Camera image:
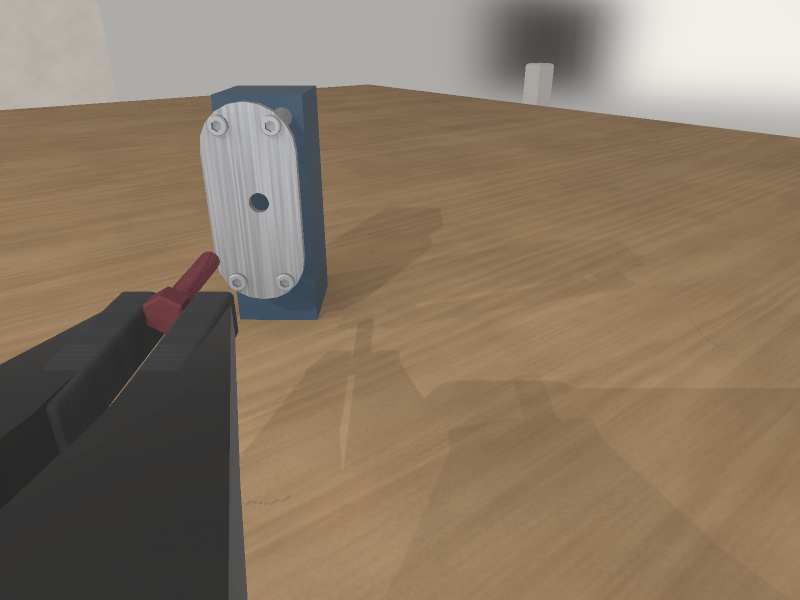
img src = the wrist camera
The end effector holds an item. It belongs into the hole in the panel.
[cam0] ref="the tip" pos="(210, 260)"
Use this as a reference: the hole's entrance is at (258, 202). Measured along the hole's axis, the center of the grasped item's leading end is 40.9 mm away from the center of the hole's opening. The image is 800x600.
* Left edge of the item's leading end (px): (200, 260)
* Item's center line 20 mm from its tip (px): (173, 304)
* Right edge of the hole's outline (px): (268, 203)
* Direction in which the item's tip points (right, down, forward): [0.01, -0.43, 0.90]
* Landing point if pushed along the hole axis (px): (258, 202)
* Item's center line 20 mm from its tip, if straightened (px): (173, 304)
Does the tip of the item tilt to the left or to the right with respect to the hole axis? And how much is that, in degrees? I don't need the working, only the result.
0.0 deg
